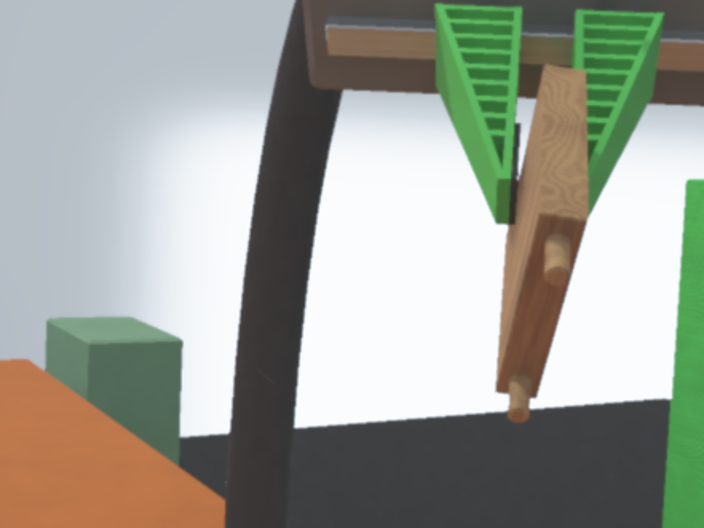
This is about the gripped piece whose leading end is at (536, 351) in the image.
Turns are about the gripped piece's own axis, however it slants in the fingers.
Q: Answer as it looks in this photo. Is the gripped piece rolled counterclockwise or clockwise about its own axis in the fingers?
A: clockwise

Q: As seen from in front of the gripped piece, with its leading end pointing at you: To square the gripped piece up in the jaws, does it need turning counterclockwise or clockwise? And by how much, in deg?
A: 8 deg counterclockwise
